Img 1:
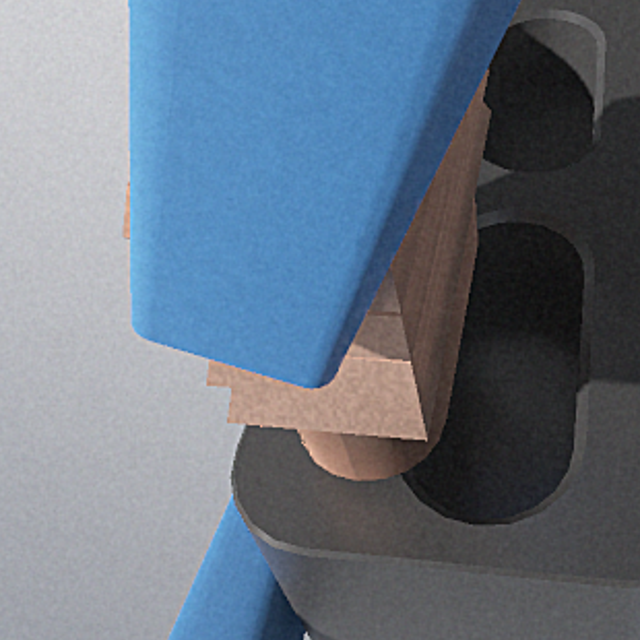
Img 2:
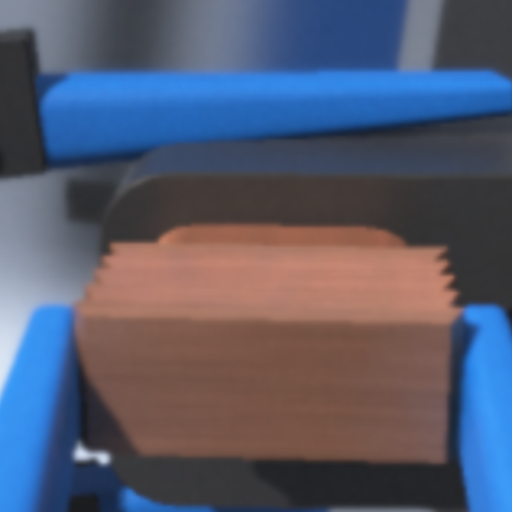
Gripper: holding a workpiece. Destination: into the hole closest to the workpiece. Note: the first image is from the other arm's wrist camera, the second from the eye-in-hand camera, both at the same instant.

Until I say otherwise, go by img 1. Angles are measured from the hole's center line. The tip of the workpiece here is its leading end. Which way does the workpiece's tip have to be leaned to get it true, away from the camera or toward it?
Toward
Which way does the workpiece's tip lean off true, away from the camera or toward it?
Away
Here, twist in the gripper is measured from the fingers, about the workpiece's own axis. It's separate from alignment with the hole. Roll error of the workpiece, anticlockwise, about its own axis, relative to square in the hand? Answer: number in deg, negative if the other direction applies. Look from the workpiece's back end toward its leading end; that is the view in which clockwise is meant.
0
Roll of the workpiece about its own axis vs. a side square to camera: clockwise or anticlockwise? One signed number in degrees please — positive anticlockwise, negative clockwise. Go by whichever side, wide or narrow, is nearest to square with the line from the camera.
-21
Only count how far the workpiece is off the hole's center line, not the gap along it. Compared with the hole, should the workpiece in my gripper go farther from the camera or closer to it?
It should go closer to the camera.
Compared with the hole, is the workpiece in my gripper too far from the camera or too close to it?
It's too far from the camera.
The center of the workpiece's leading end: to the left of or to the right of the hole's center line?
left
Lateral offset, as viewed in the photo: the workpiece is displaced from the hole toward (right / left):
Left
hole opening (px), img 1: (503, 341)
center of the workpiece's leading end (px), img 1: (399, 328)
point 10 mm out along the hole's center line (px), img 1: (500, 272)
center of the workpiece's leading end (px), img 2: (282, 276)
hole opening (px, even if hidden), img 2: (283, 353)
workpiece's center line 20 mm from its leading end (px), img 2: (273, 334)
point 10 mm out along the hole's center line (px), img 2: (283, 385)
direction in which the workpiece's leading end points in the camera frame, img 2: [0.06, -0.26, 0.96]
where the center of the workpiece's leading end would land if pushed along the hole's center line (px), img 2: (282, 273)
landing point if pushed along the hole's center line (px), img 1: (400, 335)
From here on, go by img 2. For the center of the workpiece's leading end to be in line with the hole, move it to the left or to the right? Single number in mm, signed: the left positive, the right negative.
0
